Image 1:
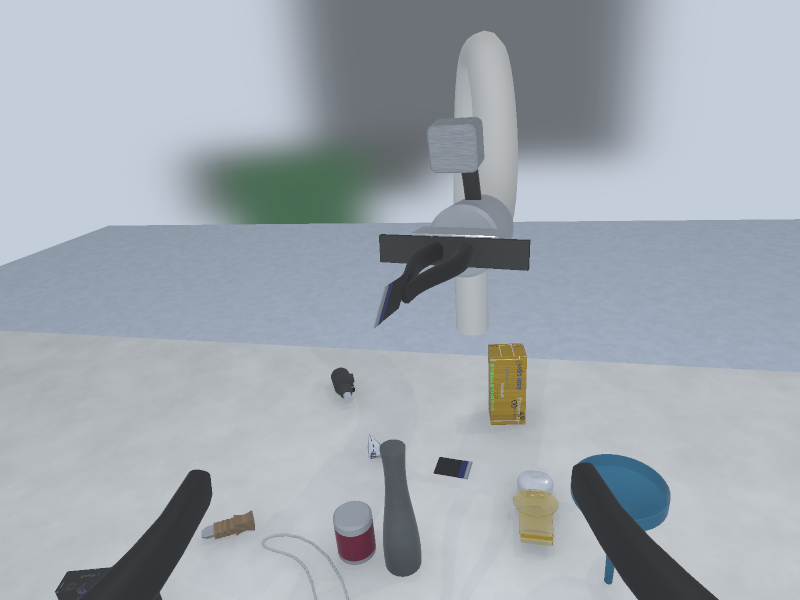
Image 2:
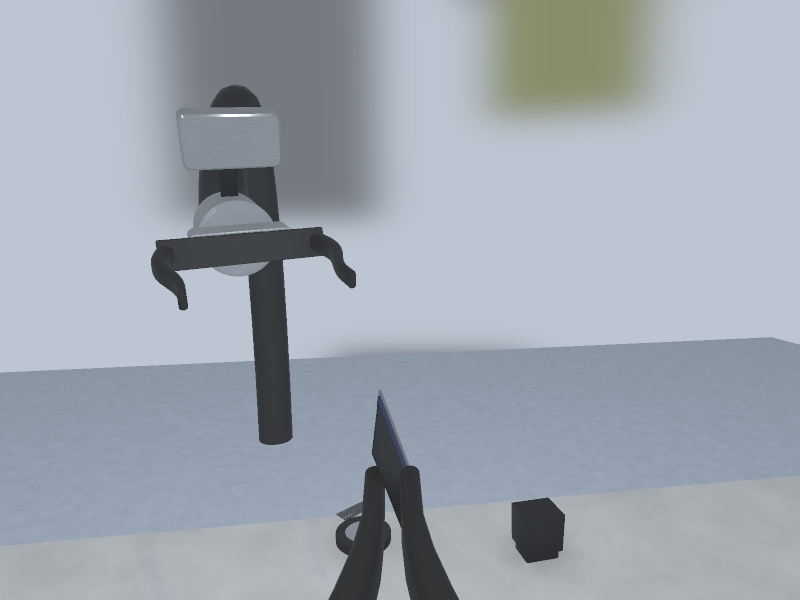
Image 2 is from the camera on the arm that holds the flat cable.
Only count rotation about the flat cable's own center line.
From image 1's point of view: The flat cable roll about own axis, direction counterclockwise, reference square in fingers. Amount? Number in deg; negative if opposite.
-18
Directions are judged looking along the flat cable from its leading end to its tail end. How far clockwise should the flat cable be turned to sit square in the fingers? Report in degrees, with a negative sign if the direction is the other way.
-18
